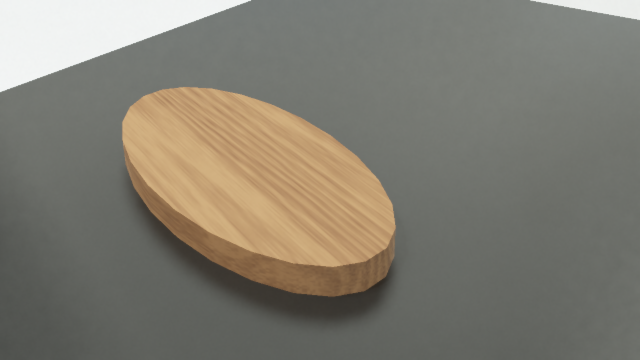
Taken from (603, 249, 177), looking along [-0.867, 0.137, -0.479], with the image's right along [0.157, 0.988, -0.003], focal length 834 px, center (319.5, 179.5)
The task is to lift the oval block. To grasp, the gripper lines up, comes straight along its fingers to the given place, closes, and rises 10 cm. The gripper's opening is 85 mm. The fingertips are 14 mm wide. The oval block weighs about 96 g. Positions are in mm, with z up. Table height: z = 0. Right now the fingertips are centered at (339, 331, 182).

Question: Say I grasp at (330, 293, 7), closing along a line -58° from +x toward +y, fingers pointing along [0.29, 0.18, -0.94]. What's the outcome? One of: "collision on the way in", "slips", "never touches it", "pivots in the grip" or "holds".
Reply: holds
